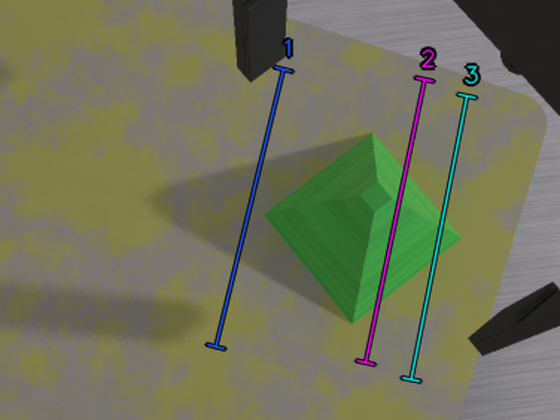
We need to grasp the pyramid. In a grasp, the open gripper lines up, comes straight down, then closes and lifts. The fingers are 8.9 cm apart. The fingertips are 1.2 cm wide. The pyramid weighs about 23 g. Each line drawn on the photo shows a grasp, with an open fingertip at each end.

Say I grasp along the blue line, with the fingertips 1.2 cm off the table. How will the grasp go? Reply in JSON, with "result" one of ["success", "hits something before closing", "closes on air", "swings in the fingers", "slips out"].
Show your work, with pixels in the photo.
Open fingertips: [215, 346] and [283, 69]
Way in: clear.
Between the pads: nothing. They close 0.8 cm to the side of it.
Answer: {"result": "closes on air"}
